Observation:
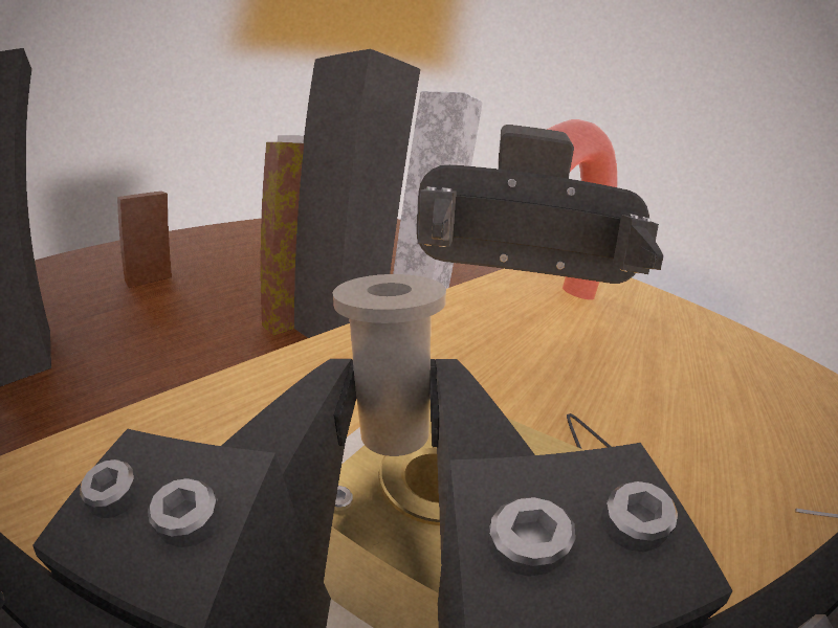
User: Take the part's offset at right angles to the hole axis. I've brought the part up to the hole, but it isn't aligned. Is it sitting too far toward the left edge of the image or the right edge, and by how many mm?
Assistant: The left edge, 10.0 mm

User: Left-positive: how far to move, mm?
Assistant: -10.0 mm

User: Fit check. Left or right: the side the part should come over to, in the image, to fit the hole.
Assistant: Right

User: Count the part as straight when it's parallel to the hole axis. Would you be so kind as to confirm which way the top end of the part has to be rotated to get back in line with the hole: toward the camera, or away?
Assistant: Toward

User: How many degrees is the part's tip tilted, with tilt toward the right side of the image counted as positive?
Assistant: 9°

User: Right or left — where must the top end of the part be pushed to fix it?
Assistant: It must be pushed to the right.

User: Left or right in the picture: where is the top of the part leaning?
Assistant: Left
